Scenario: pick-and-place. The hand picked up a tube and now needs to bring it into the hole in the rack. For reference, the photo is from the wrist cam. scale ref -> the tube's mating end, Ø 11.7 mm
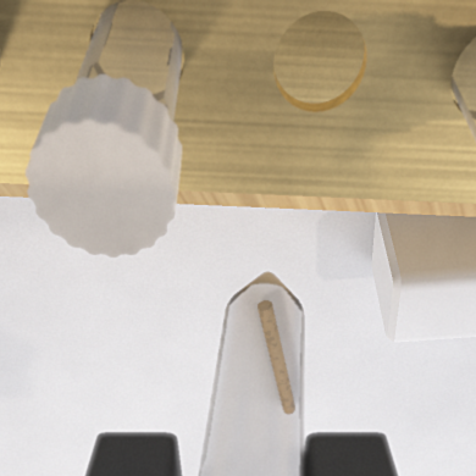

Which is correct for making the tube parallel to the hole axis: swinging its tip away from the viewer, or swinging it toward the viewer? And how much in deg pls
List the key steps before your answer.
If it were straight, the tube would be seen about 38° from end-on
It's seen about 31° from end-on
Its back end leans 38 - 31 = 7° toward the viewer, so its tip points away from the viewer
So: 7 deg toward
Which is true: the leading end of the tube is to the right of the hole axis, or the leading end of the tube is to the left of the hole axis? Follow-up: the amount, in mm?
10.3 mm left
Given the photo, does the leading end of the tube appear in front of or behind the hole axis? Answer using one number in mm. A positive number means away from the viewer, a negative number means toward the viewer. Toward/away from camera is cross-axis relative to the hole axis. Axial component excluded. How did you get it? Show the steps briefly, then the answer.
Tip at x=267, y=279, hole at x=319, y=64
Gap along the axis ≈ 11.0 mm
Pushed straight in, it lands at x=266, y=238
Its miss has a component of 162.8 px away from the viewer
Scale that way ≈ 6.37 px/mm
Offset = 162.8 / 6.37 = 25.6 mm
So: 25.6
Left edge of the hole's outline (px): x=273, y=71
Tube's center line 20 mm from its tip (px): x=261, y=359
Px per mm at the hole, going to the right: 7.6
